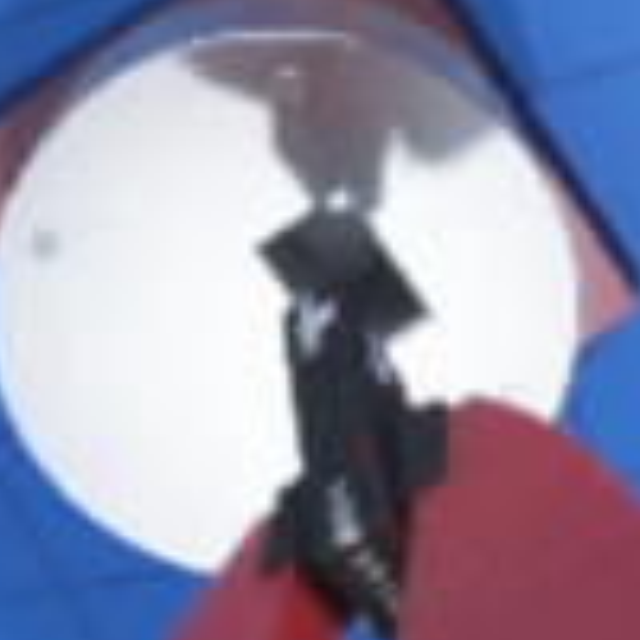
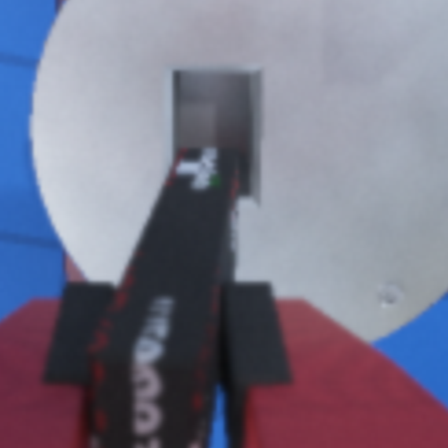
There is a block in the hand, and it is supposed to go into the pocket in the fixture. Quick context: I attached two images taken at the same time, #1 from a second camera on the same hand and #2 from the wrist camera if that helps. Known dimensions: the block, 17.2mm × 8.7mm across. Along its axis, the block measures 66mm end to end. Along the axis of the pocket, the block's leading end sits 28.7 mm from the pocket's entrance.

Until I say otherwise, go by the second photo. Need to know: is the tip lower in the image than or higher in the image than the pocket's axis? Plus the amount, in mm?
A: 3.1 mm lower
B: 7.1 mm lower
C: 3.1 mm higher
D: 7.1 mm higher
A
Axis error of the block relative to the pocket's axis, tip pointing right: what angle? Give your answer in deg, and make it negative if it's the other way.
3.5
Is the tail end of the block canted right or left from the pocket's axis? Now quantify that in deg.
left, 3.5°
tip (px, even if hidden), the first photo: (341,342)
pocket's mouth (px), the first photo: (345,282)
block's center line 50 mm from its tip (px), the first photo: (382,520)
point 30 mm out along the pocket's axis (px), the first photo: (354,365)
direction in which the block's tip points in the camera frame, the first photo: [-0.15, -0.24, 0.96]
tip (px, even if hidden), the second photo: (209,203)
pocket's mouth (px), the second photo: (212,137)
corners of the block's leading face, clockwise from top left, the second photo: (184,150), (234,152), (232,254), (184,252)
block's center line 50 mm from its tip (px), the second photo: (168,359)
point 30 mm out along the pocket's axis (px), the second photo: (210,185)
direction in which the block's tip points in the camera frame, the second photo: [0.12, -0.19, 0.97]
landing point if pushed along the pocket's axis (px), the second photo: (211,154)
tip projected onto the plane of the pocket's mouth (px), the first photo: (334,266)
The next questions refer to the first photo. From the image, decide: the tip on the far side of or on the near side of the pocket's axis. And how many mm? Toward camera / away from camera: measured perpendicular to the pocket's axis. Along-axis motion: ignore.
near side, 2.8 mm
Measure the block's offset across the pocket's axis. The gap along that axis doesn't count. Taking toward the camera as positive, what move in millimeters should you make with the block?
-2.8 mm
